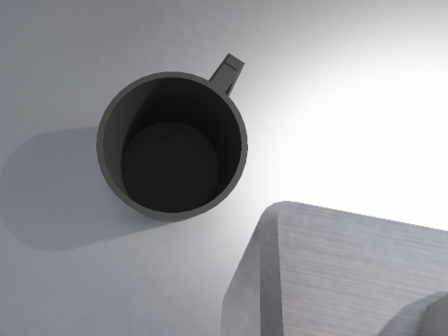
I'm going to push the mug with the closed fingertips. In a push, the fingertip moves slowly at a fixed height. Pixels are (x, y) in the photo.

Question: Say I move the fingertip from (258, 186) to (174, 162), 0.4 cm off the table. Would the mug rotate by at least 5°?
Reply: No
